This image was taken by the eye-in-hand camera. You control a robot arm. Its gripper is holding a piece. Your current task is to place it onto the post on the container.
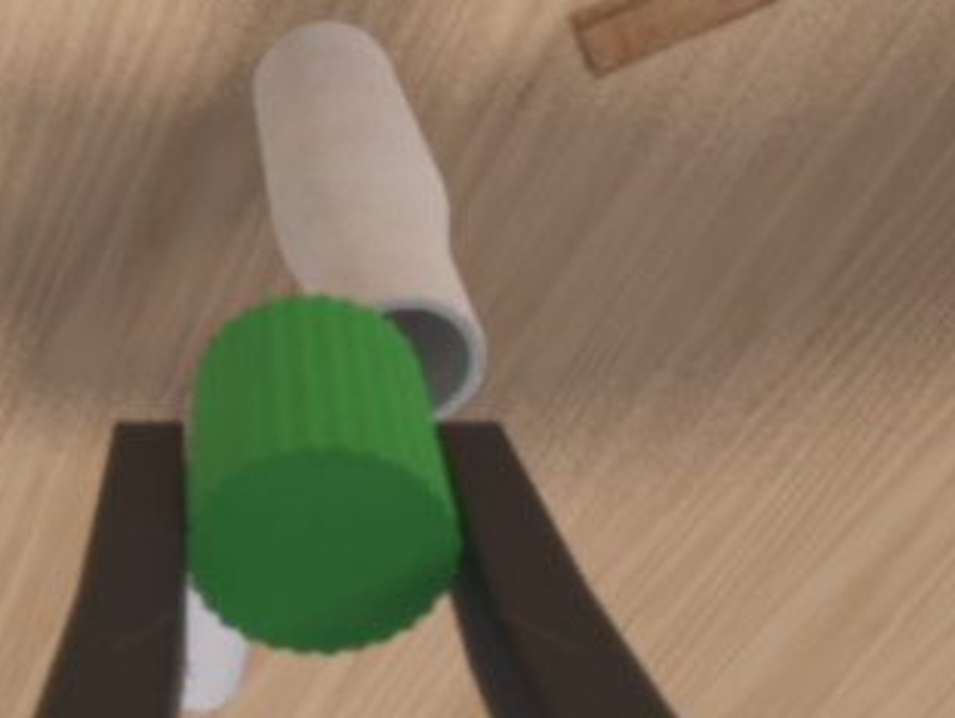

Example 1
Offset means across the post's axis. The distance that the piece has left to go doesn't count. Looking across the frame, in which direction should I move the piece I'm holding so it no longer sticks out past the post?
To the right.
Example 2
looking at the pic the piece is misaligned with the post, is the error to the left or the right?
to the left
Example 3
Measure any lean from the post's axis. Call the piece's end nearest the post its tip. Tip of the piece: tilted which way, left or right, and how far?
2° to the right
